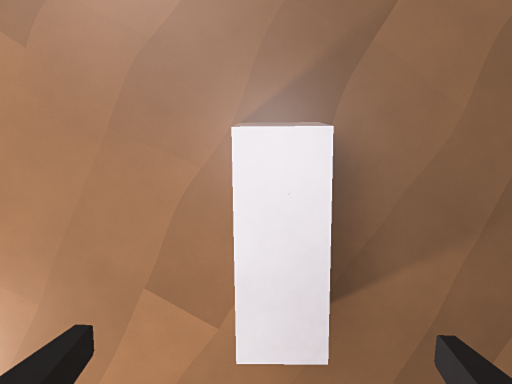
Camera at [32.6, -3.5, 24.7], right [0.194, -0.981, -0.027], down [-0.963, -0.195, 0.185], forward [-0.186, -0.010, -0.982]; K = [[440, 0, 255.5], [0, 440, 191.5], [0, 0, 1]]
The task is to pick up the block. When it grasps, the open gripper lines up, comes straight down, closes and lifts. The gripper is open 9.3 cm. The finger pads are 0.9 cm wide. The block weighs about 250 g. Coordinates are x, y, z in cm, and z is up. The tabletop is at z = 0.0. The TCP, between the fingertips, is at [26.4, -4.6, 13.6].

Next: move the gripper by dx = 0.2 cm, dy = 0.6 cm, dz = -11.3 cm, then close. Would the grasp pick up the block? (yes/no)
yes

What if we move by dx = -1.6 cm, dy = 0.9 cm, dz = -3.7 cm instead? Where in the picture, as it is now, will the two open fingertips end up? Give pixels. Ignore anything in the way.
[104, 320] and [361, 328]
